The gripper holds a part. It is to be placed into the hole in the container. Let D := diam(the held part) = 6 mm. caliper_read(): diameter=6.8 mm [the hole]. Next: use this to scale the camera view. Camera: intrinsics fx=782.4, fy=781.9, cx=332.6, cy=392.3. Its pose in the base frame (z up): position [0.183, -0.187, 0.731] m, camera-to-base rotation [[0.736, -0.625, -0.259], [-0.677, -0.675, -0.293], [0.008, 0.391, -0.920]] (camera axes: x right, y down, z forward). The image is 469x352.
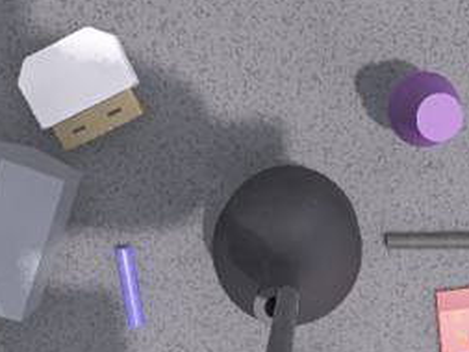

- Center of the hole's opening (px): x=275, y=307
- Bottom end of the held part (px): x=288, y=296
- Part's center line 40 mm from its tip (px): x=280, y=344
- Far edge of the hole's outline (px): x=273, y=319
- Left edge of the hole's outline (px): x=264, y=305
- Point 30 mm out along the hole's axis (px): x=268, y=343
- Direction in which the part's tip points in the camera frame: [-0.01, -0.39, 0.92]
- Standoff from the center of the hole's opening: 1 mm
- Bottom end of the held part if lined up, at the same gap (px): x=275, y=308
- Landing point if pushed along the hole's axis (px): x=288, y=295
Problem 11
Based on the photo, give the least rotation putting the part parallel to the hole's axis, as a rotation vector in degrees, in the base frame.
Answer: [0, 0, 0]
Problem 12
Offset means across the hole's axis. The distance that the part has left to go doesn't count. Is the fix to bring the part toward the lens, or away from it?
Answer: Away from the lens, 4 mm.
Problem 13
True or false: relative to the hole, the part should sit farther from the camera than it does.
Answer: True
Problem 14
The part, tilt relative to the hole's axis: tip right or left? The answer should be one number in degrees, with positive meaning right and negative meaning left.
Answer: 0
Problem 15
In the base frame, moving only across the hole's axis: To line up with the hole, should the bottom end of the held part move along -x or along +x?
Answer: -x
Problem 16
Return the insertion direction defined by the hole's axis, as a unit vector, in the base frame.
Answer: [0.00, 0.00, -1.00]
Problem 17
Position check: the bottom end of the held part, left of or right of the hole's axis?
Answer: Right
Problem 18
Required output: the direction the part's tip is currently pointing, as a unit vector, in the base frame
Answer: [0.00, 0.00, -1.00]
